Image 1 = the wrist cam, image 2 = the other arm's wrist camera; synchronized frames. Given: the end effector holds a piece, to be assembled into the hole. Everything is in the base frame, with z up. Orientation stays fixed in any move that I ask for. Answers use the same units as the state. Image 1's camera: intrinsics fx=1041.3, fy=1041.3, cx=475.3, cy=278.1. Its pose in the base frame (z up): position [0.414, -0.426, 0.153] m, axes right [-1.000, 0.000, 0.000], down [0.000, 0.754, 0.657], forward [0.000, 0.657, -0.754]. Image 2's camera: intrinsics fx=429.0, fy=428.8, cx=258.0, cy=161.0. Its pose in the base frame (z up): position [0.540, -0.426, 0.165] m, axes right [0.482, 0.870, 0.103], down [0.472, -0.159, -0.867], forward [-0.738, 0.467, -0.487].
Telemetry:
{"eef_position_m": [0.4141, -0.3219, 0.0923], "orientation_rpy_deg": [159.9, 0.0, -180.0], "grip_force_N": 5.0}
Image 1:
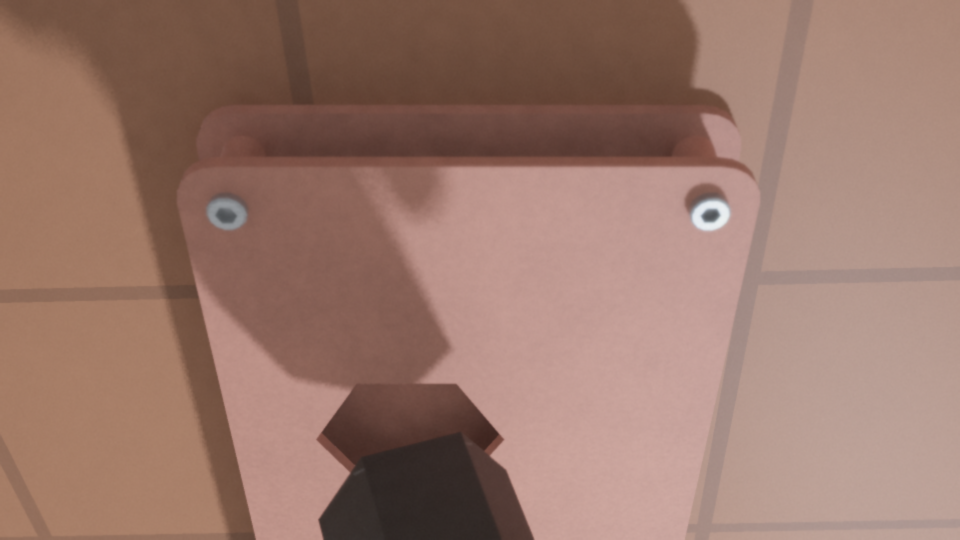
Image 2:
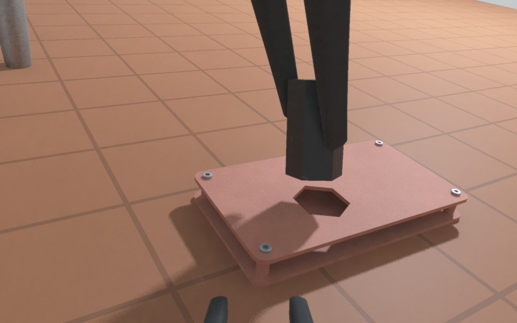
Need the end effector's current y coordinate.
-0.3219 m
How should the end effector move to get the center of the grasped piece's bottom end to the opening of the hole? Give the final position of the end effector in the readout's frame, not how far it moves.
[0.4155, -0.3159, 0.0787]
